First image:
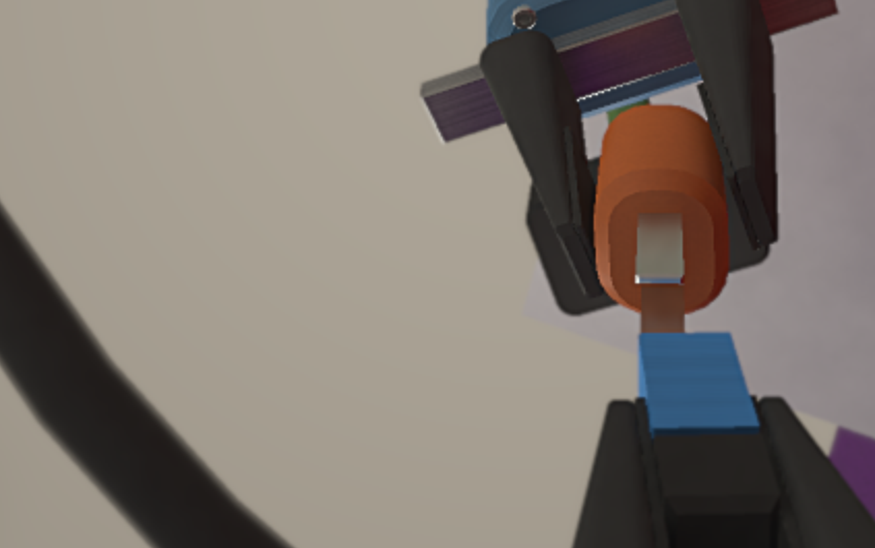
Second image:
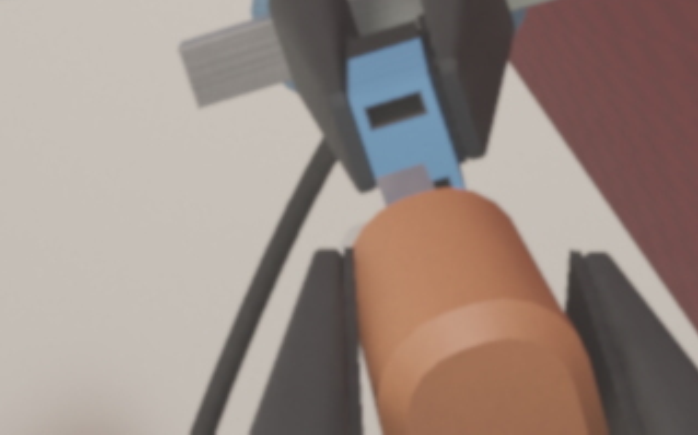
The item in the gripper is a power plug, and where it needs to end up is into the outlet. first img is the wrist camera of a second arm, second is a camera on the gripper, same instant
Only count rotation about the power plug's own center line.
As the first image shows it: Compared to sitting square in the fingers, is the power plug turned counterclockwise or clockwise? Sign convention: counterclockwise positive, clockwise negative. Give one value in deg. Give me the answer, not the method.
-16
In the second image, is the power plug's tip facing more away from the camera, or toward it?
Away
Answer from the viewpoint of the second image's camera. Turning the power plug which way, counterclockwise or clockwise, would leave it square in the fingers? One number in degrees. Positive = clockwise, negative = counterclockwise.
16
